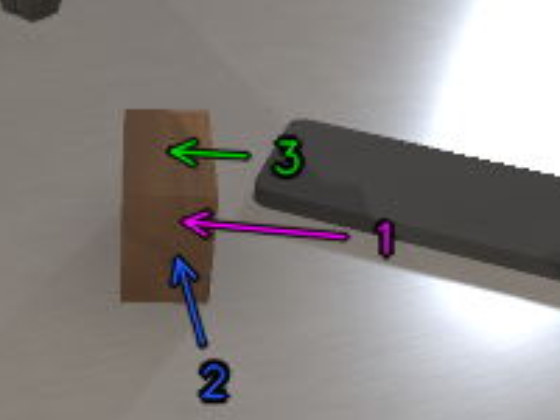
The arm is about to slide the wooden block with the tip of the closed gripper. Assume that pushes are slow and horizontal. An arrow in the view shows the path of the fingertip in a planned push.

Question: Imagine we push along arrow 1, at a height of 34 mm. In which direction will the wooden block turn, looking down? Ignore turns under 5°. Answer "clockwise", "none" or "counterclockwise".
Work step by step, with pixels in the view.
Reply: The push goes from (345, 236) to (185, 221).
In the view, it goes mostly left.
The center of mass is at (165, 203). Projected to the push's height, it's at (166, 179).
The push's line passes below the center of mass.
Pushing left, below the center of mass, turns it clockwise.
Answer: clockwise
